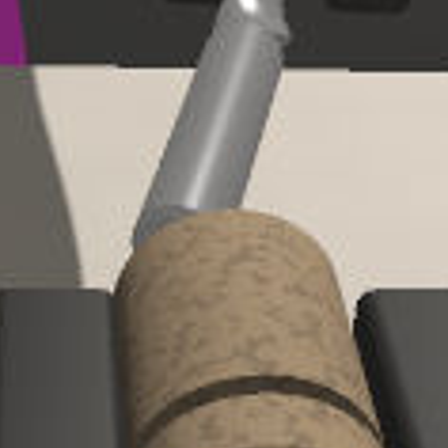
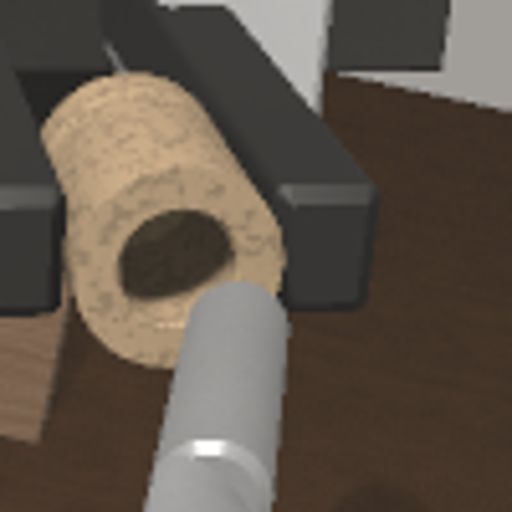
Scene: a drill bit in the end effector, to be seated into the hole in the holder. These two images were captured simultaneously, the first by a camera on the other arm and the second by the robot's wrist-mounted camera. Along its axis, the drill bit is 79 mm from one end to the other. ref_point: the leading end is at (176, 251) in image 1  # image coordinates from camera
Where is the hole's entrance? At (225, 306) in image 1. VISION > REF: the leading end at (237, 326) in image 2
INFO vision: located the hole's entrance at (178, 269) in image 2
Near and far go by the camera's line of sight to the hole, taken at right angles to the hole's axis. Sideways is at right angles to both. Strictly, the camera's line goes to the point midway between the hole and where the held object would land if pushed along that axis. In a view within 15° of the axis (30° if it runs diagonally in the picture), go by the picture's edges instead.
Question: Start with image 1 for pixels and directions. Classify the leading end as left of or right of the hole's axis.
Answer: Left

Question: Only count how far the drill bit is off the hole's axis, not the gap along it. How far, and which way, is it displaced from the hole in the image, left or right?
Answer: 3.2 mm left

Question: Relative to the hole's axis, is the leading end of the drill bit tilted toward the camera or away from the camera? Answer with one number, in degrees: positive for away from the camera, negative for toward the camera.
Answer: 0

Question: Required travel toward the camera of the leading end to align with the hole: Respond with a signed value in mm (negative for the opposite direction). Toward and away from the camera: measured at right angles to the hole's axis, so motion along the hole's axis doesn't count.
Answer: +0.6

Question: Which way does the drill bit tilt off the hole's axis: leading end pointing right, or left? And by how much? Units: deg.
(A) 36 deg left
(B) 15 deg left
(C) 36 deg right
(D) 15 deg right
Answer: B

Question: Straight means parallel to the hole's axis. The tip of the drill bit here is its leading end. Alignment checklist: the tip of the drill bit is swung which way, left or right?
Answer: left

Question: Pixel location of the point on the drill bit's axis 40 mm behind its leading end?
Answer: (251, 35)

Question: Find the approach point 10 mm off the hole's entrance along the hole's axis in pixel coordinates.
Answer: (213, 239)

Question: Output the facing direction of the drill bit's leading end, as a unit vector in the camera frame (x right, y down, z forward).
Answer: [-0.26, 0.59, -0.76]

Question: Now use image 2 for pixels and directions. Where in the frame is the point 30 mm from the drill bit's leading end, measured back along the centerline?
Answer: (214, 469)

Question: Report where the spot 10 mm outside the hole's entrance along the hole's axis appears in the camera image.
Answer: (201, 313)

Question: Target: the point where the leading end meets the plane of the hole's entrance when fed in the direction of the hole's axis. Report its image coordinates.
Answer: (213, 282)

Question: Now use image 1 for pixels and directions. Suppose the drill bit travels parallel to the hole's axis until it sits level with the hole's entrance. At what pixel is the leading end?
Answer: (185, 319)
